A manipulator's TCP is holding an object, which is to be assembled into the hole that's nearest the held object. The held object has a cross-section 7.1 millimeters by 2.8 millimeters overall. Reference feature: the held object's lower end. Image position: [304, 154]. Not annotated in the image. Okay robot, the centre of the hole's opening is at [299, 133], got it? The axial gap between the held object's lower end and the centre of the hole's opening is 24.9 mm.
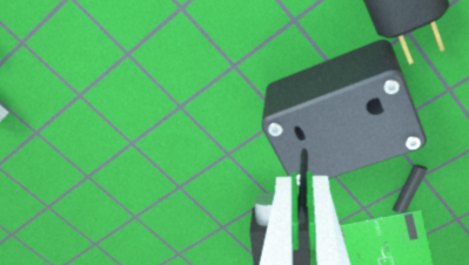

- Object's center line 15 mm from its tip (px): [303, 184]
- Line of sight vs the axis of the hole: 32°
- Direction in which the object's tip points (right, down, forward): [0.10, -0.63, 0.77]
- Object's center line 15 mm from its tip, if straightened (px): [304, 180]
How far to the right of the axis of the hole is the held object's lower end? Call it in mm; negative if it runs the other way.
+2
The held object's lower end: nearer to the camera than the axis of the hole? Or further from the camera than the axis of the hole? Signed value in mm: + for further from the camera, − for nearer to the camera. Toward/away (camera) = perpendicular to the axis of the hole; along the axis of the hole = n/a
-7
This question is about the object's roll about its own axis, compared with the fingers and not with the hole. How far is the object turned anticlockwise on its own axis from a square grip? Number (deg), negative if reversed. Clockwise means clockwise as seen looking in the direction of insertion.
0
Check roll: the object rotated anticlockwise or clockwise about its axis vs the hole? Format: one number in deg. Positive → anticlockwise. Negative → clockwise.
-22
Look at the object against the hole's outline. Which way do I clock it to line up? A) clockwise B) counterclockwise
B
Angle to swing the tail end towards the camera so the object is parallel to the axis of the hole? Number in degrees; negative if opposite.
+8
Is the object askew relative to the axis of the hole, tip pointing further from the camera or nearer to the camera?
Nearer
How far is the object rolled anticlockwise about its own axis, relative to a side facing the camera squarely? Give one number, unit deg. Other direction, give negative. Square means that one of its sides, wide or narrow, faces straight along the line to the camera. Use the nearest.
+3
